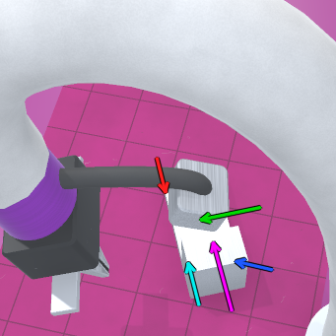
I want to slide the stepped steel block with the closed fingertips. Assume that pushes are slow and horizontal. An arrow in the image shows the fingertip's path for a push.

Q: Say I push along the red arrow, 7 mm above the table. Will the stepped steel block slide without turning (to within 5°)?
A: Yes
